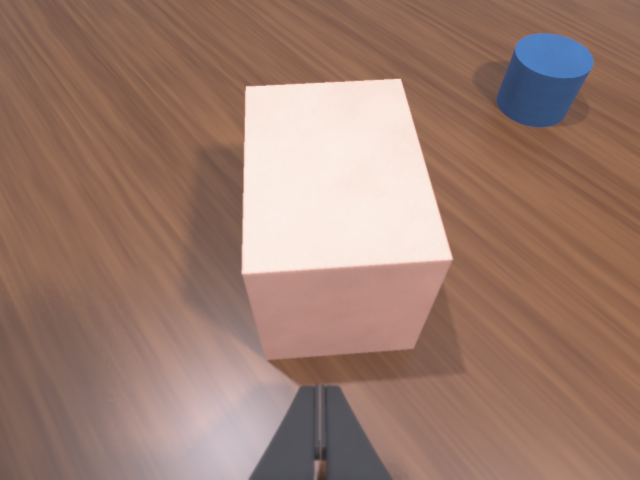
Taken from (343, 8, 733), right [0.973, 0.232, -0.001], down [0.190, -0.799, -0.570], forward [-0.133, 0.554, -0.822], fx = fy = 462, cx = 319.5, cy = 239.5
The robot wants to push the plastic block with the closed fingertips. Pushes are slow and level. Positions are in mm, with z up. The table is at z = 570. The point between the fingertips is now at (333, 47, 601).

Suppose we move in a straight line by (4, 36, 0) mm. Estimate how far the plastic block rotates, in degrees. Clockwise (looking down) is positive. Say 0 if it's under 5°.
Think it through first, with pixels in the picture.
The push goes from (319, 391) to (358, 284).
In the picture, it goes mostly up.
The center of mass is at (332, 221).
The push's line passes right of the center of mass.
Pushing up, right of the center of mass, turns it counterclockwise.
Answer: -6
